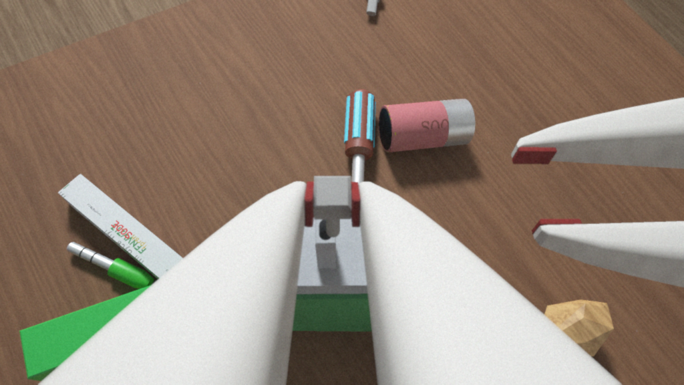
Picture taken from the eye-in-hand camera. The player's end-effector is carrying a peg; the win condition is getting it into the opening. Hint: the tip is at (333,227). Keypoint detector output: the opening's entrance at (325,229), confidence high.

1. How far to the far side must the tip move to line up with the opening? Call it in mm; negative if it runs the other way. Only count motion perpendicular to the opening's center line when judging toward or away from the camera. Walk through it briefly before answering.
Tip at (333,227), opening at (325,229)
Gap along the axis ≈ 8.5 mm
Pushed straight in, it lands at (333,235)
Its miss has a component of 5.7 px to the near side
Scale that way ≈ 2.59 px/mm
Offset = 5.7 / 2.59 = 2.2 mm
Final answer: 2.2
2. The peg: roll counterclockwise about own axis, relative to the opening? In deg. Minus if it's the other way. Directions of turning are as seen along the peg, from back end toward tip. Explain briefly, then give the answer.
Across its tip, its midline runs from (326,227) to (339,227)
Matched to the opening, that would run from (326,227) to (339,226)
So it's rolled about 0°
Final answer: 0
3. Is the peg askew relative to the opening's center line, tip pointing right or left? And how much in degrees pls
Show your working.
Tip at (333,227)
20 mm back along its center line: (332,202)
If it were straight, that would be at (333,204)
The difference has a component of 0.5 px left
At about 3.21 px/mm, that's 0.5 / 3.21 = 0.2 mm
Its back end leans asin(0.2 / 20) = 1° that way, so its tip points right
Final answer: 1 deg right
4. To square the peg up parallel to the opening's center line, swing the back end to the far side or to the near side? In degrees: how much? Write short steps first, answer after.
Tip at (333,227)
20 mm back along its center line: (332,202)
If it were straight, that would be at (333,204)
The difference has a component of 1.9 px to the far side
At about 2.95 px/mm, that's 1.9 / 2.95 = 0.6 mm
Its back end leans asin(0.6 / 20) = 2° that way, so its tip points to the near side
Final answer: 2 deg to the near side
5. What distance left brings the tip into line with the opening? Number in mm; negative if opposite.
2.7
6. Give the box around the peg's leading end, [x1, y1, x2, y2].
[326, 216, 339, 237]
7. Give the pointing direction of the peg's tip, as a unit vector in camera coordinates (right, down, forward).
[-0.01, 0.44, 0.90]
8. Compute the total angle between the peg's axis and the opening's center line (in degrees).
2
